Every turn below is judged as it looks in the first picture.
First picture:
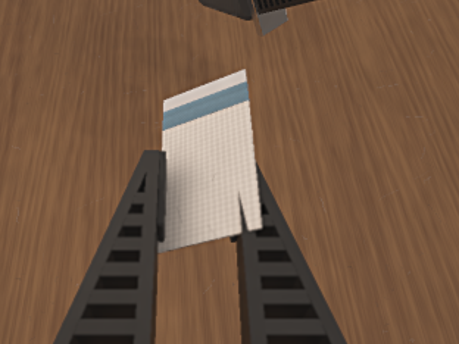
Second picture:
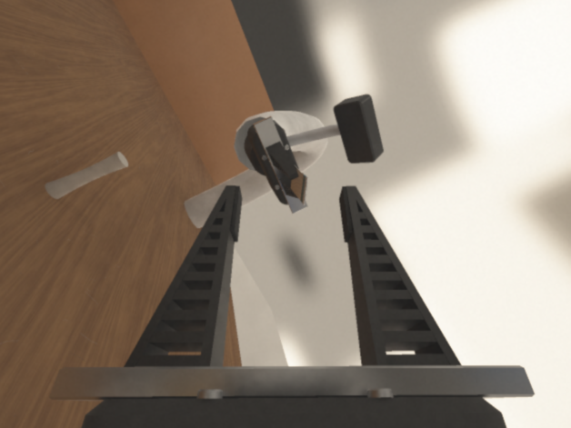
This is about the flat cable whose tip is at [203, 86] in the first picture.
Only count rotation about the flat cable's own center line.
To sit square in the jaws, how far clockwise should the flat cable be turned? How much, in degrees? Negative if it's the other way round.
28
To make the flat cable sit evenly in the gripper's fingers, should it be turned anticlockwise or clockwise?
Clockwise
